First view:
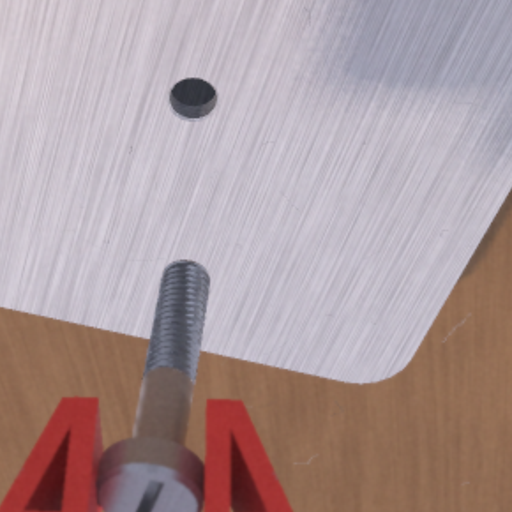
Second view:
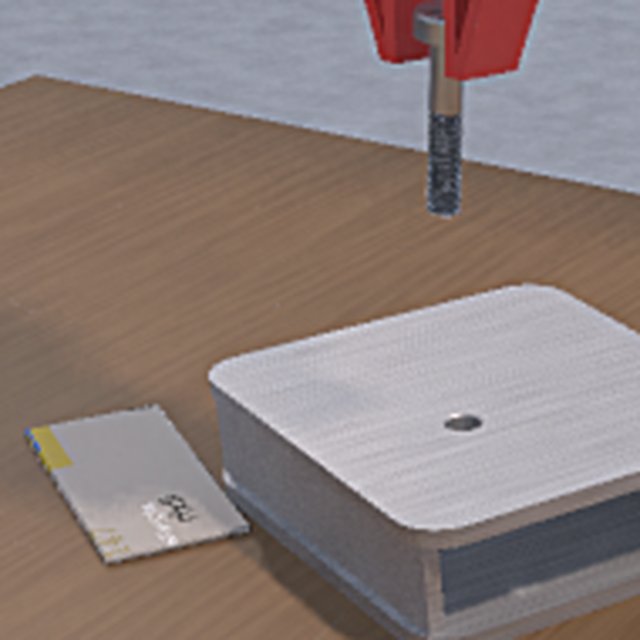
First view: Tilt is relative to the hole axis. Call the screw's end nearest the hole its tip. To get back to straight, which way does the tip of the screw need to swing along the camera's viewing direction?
Away from the camera
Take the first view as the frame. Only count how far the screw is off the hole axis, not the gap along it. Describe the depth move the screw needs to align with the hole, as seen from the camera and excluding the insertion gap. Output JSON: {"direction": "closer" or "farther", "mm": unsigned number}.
{"direction": "farther", "mm": 1.0}
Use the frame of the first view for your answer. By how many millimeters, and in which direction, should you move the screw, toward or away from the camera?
1.0 mm away from the camera
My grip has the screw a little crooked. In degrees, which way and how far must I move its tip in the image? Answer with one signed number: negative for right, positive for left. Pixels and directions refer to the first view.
5.3°
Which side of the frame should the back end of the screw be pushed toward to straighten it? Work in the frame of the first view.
Right
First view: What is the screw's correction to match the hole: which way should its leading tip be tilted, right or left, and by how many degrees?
Left, 5.3 degrees
